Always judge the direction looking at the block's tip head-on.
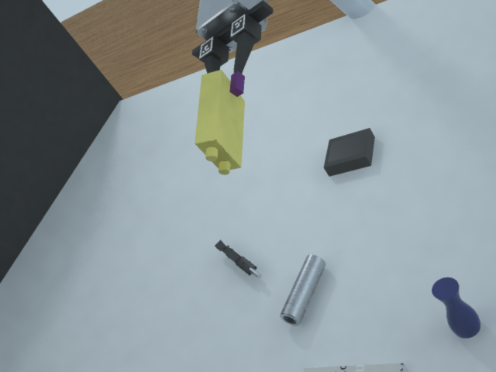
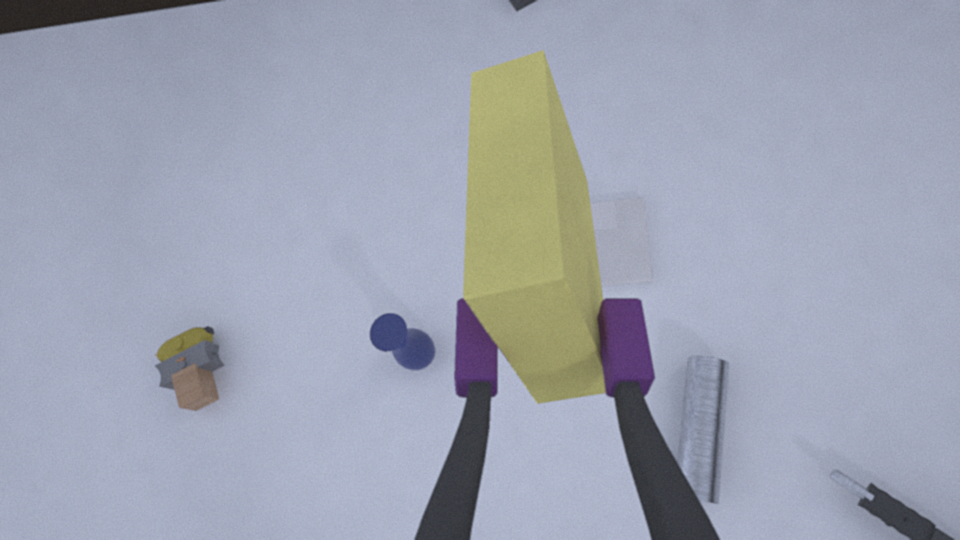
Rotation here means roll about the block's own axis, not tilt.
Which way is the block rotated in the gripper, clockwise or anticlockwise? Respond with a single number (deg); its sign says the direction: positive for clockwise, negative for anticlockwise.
20
